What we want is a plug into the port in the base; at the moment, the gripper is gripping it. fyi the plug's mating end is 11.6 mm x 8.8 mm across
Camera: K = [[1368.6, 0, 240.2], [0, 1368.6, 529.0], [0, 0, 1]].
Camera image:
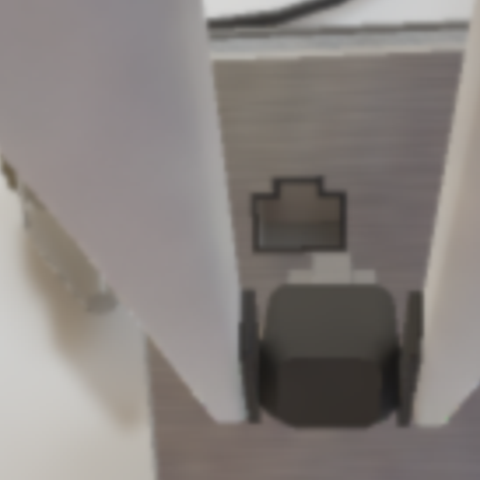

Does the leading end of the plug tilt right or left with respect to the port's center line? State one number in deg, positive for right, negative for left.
0

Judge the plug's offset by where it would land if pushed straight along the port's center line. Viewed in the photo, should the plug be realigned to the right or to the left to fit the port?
Left

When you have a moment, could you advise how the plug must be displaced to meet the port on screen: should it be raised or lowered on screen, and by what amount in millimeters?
Raised, 3.9 mm
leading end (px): [331, 293]
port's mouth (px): [299, 222]
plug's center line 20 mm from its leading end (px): [330, 340]

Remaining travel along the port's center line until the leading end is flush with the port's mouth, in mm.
Unclear when looking along the axis: about 14 to 36 mm. A look from the side would settle it.
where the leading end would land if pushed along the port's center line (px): [332, 248]
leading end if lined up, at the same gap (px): [294, 264]
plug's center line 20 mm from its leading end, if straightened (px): [330, 340]
